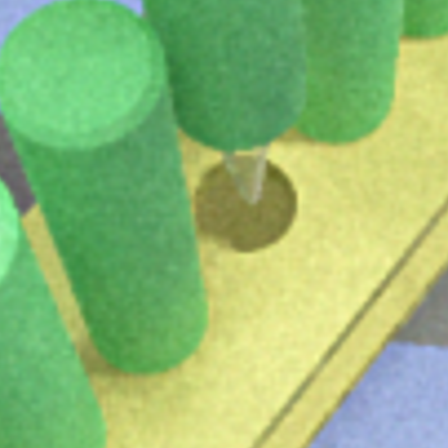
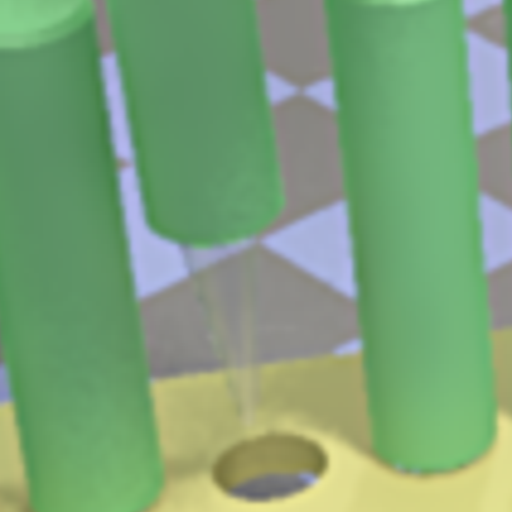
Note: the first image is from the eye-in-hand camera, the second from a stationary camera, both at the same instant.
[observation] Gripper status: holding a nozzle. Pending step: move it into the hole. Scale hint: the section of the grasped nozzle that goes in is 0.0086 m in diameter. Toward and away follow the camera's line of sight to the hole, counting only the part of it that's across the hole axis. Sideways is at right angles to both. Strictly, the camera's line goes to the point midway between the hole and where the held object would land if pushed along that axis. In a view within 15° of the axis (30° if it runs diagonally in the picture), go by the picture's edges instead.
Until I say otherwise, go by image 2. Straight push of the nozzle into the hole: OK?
No. Shift the nozzle 2 mm right and 3 mm away from the camera. Then guide it straight in.
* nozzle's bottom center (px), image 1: (251, 196)
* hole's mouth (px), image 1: (245, 203)
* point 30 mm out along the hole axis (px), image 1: (234, 88)
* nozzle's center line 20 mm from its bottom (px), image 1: (240, 121)
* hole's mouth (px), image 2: (270, 467)
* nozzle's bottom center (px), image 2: (248, 420)
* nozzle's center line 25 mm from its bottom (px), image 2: (218, 231)
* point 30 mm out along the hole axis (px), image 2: (241, 246)
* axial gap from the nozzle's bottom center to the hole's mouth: 9 mm
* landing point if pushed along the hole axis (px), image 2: (257, 483)
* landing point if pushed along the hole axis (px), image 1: (254, 226)

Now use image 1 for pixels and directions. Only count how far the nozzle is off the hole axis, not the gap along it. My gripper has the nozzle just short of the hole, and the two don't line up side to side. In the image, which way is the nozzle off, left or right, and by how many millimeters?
Right, 1 mm
